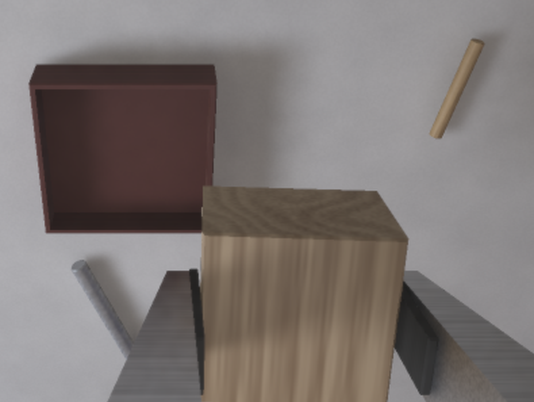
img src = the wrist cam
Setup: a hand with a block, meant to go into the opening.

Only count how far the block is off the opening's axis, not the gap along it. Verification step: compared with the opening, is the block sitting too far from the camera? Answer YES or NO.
YES
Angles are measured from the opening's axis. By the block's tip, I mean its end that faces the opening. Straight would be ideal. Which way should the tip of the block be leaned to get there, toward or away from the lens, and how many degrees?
Toward the lens, 14°
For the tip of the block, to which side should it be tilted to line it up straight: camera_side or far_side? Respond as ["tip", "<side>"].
["tip", "camera_side"]
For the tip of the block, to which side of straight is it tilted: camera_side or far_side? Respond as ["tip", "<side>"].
["tip", "far_side"]
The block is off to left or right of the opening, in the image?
Right
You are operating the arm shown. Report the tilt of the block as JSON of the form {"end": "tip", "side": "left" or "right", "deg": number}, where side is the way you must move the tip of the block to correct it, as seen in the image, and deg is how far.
{"end": "tip", "side": "left", "deg": 2}
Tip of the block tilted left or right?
Right
